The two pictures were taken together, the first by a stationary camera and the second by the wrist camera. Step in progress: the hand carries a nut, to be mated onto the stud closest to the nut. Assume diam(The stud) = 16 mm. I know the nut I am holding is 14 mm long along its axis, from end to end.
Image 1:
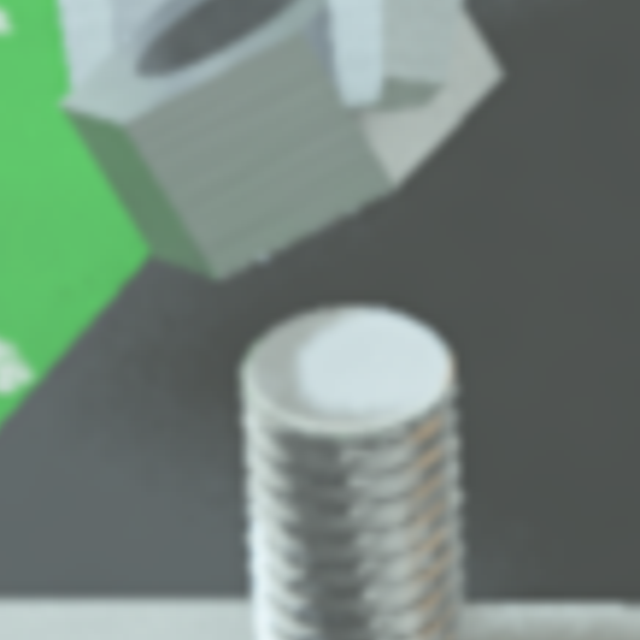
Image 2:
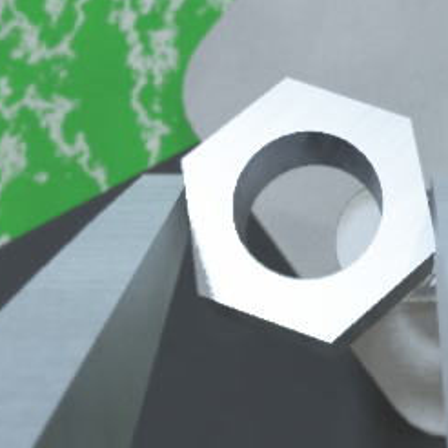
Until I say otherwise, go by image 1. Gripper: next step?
Swing the nut's rear end 28 degrees to the right and 16 degrees toward the viewer, pivoting on its leading end. Shift the nut 1 mm to the right. Then slide it straight on.
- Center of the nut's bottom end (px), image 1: (328, 169)
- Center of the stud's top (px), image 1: (347, 365)
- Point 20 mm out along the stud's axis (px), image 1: (336, 137)
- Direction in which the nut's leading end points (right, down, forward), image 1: [0.52, 0.83, 0.19]
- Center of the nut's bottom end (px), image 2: (314, 232)
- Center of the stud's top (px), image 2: (381, 240)
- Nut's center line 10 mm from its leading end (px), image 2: (309, 211)
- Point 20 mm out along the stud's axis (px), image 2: (295, 234)
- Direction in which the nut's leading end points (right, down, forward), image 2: [0.00, 0.41, 0.91]
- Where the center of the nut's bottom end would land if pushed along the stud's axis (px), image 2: (386, 237)
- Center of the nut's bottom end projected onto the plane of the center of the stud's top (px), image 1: (337, 363)
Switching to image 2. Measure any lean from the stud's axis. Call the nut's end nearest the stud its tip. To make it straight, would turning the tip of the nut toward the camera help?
Yes
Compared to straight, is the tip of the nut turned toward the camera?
No
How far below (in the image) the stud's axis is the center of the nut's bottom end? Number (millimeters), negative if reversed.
0
